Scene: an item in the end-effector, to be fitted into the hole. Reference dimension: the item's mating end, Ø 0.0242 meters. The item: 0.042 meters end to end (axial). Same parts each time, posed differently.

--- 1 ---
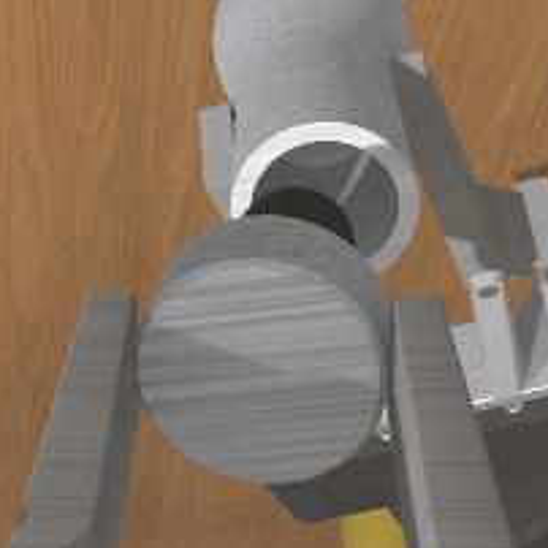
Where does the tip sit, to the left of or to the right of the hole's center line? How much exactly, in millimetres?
left, 5.0 mm
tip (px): (296, 240)

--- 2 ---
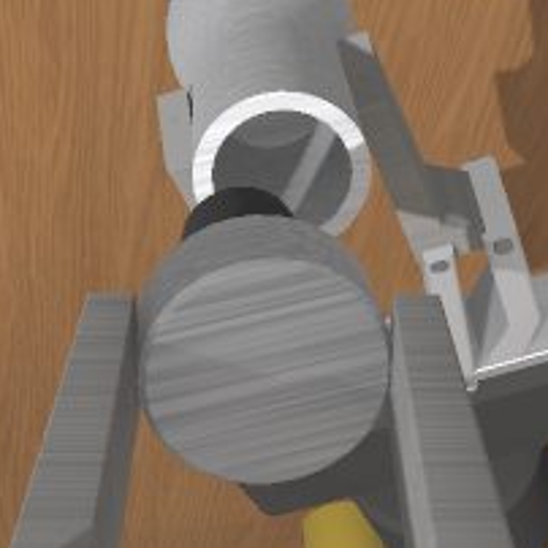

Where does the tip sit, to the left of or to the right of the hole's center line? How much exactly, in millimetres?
left, 8.2 mm
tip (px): (240, 240)

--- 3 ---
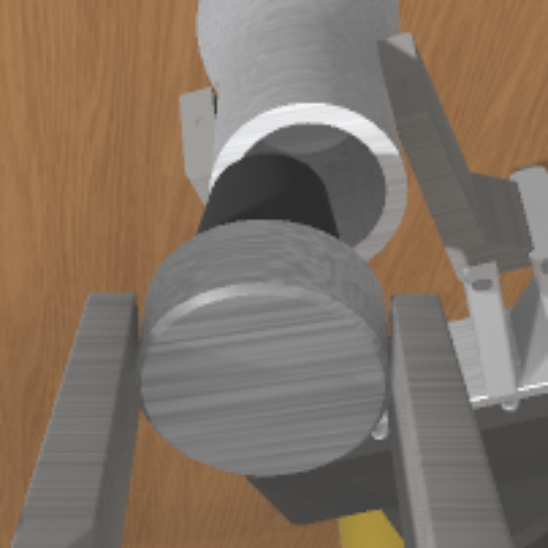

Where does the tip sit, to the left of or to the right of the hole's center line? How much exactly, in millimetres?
left, 6.3 mm
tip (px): (269, 203)

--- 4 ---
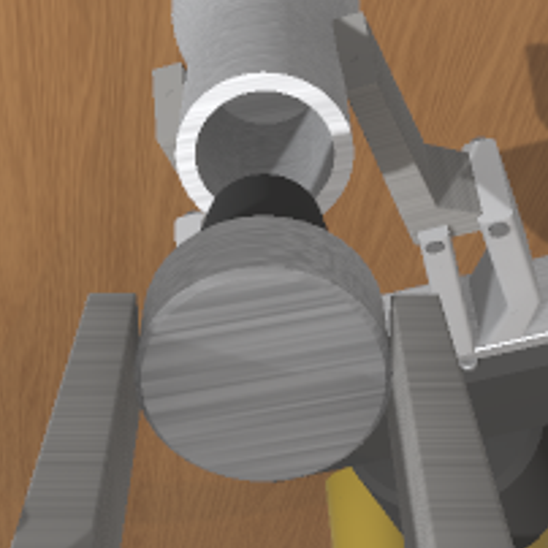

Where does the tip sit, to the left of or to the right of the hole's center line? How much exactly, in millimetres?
0.0 mm
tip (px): (264, 226)

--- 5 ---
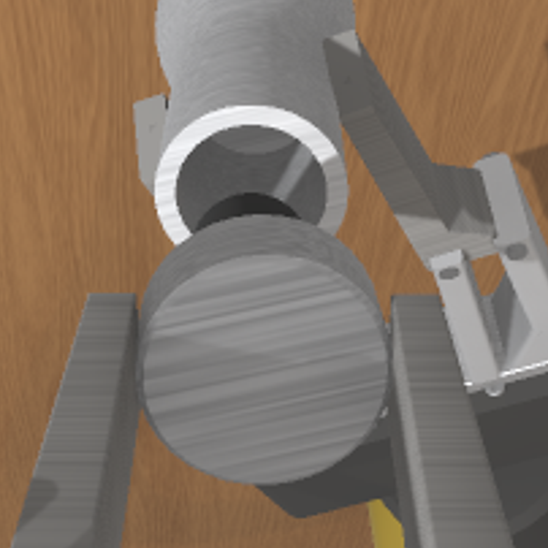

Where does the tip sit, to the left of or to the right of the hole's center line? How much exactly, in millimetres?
0.0 mm
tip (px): (250, 247)

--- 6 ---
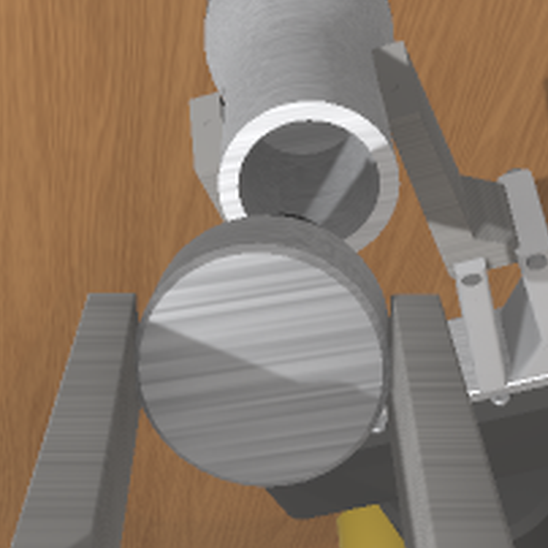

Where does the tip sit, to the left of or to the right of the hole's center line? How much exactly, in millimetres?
left, 4.9 mm
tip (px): (283, 269)

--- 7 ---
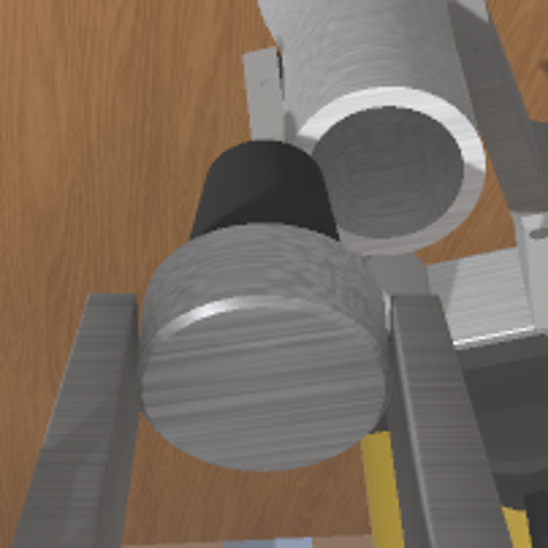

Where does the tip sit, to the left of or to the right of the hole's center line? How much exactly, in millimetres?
left, 19.0 mm
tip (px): (264, 187)

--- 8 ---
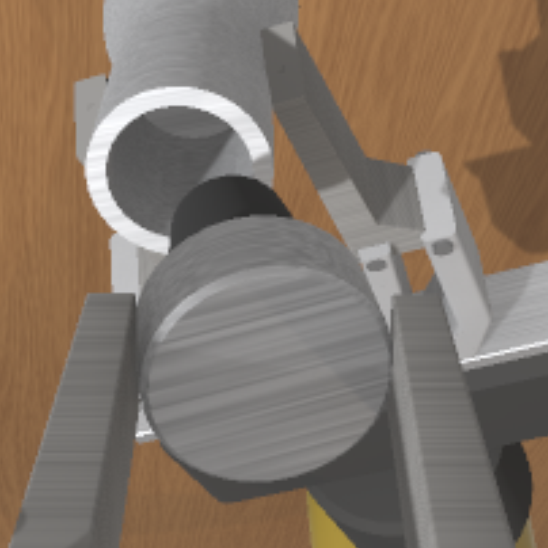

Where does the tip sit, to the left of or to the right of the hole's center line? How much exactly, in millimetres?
right, 9.0 mm
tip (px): (229, 228)
